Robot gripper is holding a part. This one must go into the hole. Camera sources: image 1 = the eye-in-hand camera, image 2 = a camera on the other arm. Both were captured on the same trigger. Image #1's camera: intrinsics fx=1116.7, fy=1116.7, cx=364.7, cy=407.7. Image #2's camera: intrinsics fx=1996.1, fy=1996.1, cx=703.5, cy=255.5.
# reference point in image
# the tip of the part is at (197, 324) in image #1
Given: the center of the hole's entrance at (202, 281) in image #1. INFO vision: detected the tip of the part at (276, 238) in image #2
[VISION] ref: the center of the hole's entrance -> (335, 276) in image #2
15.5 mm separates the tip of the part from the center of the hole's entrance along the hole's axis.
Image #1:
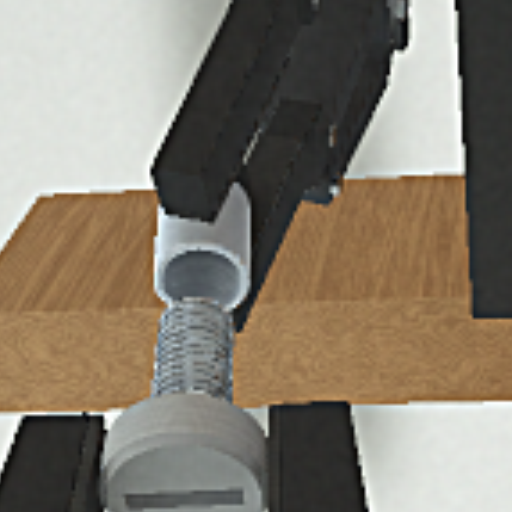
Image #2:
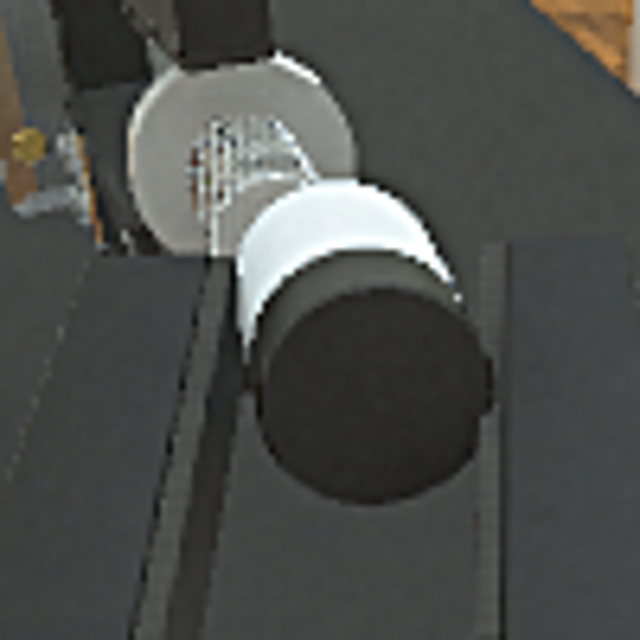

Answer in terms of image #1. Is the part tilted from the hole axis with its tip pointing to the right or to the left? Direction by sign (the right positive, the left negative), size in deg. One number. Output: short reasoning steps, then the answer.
Tip at (197, 324)
30 mm back along its center line: (187, 461)
If it were straight, that would be at (190, 467)
The difference has a component of 3.5 px to the left
At about 7.34 px/mm, that's 3.5 / 7.34 = 0.5 mm
Its tail end leans asin(0.5 / 30) = 1° that way, so its tip points to the right
So: 1
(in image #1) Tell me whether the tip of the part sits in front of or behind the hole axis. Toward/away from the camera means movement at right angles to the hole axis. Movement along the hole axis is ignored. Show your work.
Image #1: tip at (197, 324), hole at (202, 281)
Image #2: tip at (276, 238), hole at (335, 276)
Let g be the gap along the axis, d the offset away from image #1's camera, and s the offset to the right in image #1
s ≈ -0.5 mm
In image #1 it looks 6.8 mm out along the axis: 0.63 g + 0.78 d = 6.8
In image #2 it looks -3.8 mm across the axis (right is positive): 1.0 d - 0.03 s = -3.8
Solving: g = 15.5 mm, d = -3.8 mm
So: In front
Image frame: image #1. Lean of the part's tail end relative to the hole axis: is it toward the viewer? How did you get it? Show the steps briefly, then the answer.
If it were straight, the part would be seen about 41° from end-on
It's seen about 39° from end-on
Its tail end leans 41 - 39 = 2° toward the viewer, so its tip points away from the viewer
So: Yes
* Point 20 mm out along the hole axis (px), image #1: (198, 362)
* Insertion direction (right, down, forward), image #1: [-0.08, -0.71, 0.70]
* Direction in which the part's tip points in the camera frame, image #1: [-0.07, -0.68, 0.73]
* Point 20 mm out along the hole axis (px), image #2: (314, 218)
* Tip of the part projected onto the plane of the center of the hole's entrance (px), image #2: (288, 285)
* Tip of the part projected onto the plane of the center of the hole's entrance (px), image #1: (199, 263)
